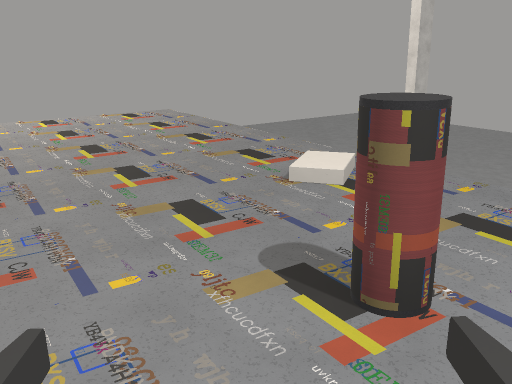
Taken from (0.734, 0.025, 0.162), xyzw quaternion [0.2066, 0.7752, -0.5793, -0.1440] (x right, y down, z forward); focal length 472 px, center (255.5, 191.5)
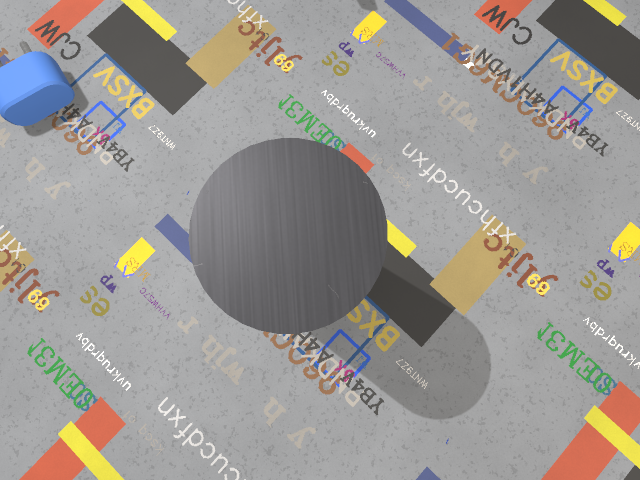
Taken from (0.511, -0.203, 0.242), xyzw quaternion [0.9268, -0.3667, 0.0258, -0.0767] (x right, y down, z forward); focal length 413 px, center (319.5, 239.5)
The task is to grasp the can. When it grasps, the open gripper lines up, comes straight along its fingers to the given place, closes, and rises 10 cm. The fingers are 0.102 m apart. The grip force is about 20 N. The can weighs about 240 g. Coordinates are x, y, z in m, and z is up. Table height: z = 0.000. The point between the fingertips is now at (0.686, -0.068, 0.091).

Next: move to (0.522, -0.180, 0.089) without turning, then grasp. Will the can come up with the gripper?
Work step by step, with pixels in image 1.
Open fingertips: (314, 173) and (479, 170)
Their height above the table: 0.089 m
Way in: clear.
The fingers overlap it by 0.023 m from their tips.
Width at the pads: 0.051 m
Once gripped, the pads press on it about 10° from head-on.
Weight: about 240 g
Center of mass: (396, 203)
The pads can hold that.
Answer: Yes.

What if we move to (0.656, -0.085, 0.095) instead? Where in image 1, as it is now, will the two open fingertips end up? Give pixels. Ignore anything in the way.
(143, 276) and (469, 267)

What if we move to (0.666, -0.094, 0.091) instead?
(105, 285) and (422, 276)
